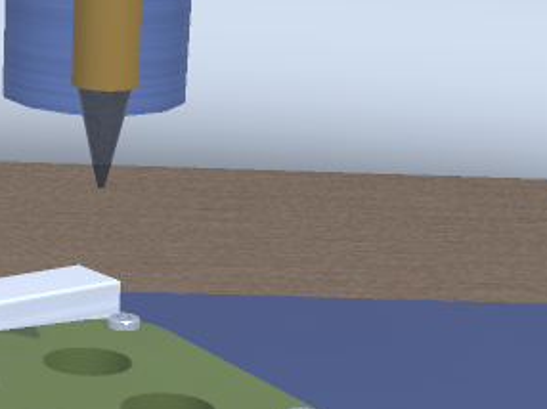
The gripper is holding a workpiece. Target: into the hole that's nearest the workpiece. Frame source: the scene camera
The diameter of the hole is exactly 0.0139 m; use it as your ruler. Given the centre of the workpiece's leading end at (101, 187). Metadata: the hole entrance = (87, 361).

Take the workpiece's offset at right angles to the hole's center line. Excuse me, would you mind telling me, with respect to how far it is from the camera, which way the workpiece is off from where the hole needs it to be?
Too near the camera
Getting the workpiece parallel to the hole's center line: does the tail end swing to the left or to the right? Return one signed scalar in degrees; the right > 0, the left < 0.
+1
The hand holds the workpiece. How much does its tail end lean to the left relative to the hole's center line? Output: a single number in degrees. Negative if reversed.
+1
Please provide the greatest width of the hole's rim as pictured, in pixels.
90 px
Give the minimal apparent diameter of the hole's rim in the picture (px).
28 px
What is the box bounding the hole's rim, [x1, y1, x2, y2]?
[42, 347, 132, 376]
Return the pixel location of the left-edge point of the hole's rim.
(42, 359)
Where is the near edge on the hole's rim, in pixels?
(86, 375)
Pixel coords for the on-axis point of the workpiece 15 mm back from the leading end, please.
(104, 85)
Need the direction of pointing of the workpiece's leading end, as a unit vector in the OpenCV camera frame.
[-0.03, 0.93, 0.37]
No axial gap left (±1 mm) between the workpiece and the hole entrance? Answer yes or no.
No
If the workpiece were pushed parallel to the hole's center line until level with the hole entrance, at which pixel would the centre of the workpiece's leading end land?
(92, 364)
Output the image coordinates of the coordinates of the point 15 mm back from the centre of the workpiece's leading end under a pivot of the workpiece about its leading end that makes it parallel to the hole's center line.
(105, 85)
